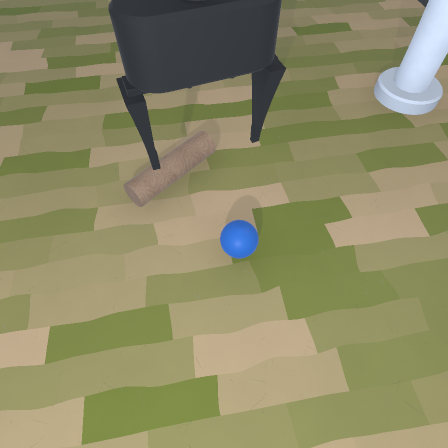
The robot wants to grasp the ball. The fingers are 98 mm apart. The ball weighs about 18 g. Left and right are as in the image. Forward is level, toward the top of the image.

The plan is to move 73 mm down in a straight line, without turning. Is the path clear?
No
